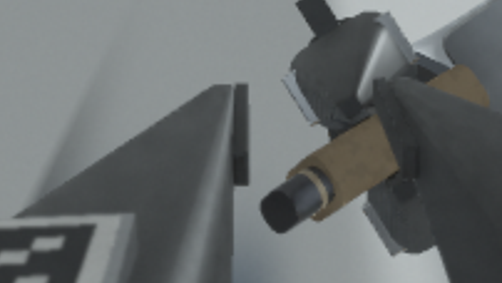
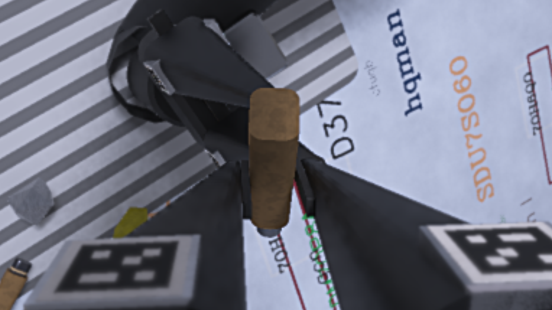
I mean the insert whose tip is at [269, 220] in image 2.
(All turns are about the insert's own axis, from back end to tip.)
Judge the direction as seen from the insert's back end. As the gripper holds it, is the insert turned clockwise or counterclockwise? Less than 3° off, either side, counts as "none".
Clockwise
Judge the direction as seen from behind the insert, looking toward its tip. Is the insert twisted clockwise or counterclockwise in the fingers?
Clockwise
